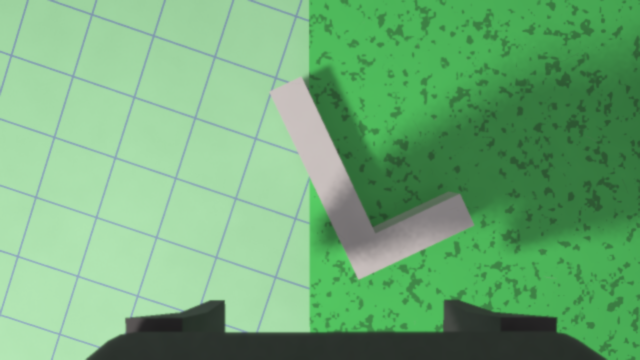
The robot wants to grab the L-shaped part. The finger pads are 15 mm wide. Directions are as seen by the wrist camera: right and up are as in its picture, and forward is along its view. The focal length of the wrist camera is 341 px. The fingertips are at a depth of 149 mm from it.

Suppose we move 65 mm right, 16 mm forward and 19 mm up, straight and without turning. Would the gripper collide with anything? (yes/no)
no

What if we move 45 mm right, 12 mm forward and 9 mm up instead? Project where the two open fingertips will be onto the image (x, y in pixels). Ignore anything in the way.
[327, 286] and [528, 285]

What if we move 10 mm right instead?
[249, 316] and [467, 316]

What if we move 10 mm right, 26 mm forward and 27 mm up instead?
[259, 243] and [445, 243]

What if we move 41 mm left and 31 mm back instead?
[81, 352] and [356, 351]
